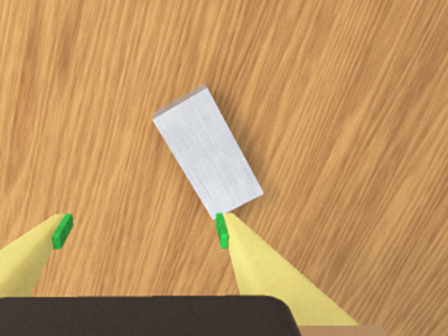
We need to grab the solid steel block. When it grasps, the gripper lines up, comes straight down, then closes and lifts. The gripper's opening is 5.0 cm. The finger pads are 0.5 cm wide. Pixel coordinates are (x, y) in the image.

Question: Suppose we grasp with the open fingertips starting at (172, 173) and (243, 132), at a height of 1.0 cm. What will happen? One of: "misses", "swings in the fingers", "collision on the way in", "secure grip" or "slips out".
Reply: secure grip
